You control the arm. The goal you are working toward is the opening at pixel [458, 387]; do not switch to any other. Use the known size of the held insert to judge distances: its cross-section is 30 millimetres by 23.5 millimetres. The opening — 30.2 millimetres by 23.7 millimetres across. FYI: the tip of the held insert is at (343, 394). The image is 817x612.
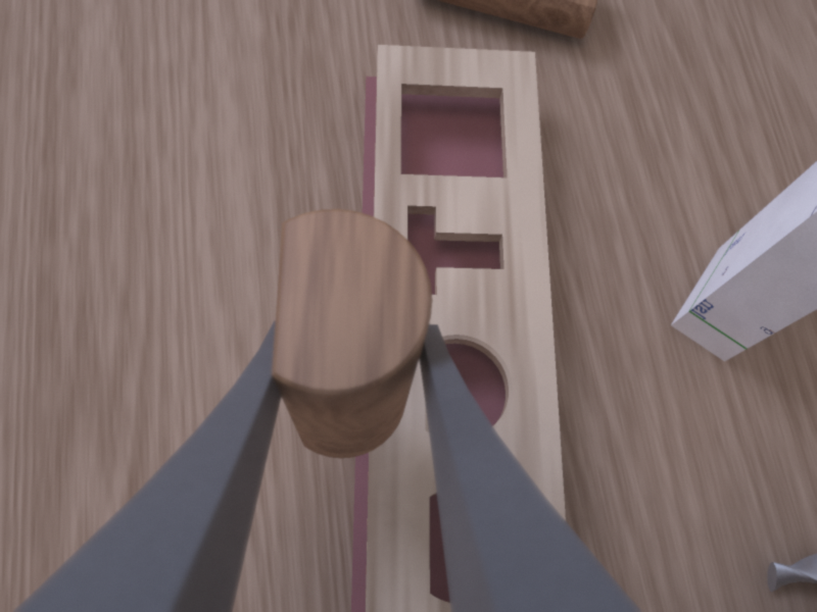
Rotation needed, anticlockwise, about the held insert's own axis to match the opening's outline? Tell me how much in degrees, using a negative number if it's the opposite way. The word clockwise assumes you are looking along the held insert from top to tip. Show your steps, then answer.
Across its tip, its midline runs from (295, 393) to (390, 395)
Matched to the opening, that would run from (295, 393) to (390, 395)
So it's rolled about 0°
=> 0

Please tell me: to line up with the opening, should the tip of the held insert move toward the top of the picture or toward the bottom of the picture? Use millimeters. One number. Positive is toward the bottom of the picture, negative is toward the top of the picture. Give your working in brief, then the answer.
Tip at (343, 394), opening at (458, 387)
Gap along the axis ≈ 38.5 mm
Pushed straight in, it lands at (345, 424)
Its miss has a component of 38.6 px toward the bottom of the picture
Scale that way ≈ 3.43 px/mm
Offset = 38.6 / 3.43 = 11.3 mm
=> -11.3

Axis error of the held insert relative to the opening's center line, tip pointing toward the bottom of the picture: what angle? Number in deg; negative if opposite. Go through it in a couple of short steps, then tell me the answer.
Tip at (343, 394)
50 mm back along its center line: (337, 331)
If it were straight, that would be at (337, 331)
The difference has a component of 0.0 px toward the bottom of the picture
At about 5.52 px/mm, that's 0.0 / 5.52 = 0.0 mm
Its top leans asin(0.0 / 50) = 0° that way
=> 0
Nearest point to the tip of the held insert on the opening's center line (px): (477, 351)
